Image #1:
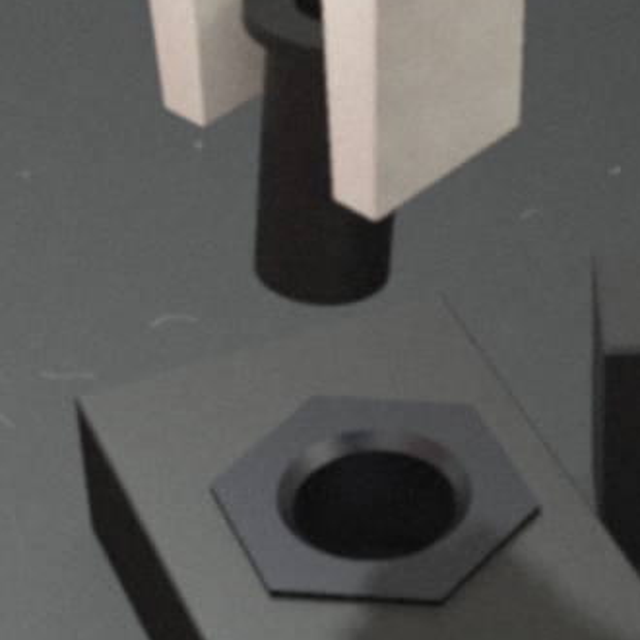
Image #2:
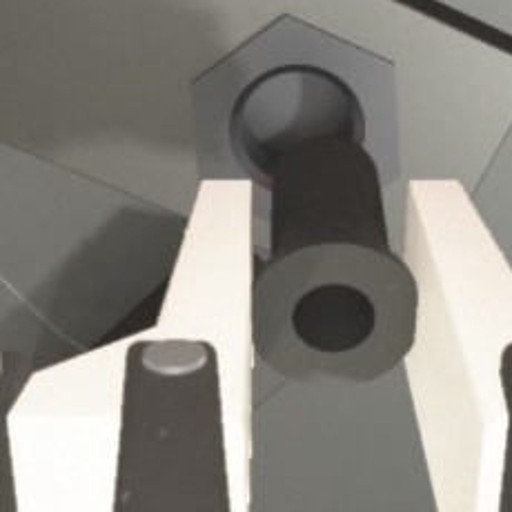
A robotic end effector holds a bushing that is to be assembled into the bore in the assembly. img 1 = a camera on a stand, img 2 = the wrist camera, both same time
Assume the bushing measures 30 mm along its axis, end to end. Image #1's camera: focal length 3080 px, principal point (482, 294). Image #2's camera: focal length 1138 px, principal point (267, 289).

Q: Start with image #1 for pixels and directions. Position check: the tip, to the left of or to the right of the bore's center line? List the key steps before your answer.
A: Tip at (322, 268), bore at (374, 493)
Gap along the axis ≈ 30.5 mm
Pushed straight in, it lands at (336, 495)
Its miss has a component of 38.0 px to the left
Scale that way ≈ 9.5 px/mm
Offset = 38.0 / 9.5 = 4.0 mm
Answer: left
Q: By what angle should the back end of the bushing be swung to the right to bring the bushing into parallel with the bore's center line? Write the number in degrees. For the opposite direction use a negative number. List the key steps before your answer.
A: Tip at (322, 268)
10 mm back along its center line: (327, 182)
If it were straight, that would be at (317, 187)
The difference has a component of 10.9 px to the right
At about 10.3 px/mm, that's 10.9 / 10.3 = 1.1 mm
Its back end leans asin(1.1 / 10) = 6° that way, so its tip points to the left
Answer: -6
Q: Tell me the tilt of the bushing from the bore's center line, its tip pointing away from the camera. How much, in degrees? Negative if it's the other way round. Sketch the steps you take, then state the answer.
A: If it were straight, the bushing would be seen about 52° from end-on
It's seen about 57° from end-on
Its back end leans 57 - 52 = 5° further from the camera, so its tip points nearer to the camera
Answer: -5
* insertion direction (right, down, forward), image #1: [0.02, 0.78, 0.63]
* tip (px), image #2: (325, 183)
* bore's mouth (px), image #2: (297, 131)
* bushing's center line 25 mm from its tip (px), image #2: (332, 293)
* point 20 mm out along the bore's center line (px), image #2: (300, 176)
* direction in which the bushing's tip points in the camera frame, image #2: [0.01, -0.55, 0.84]
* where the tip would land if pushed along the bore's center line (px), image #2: (316, 113)
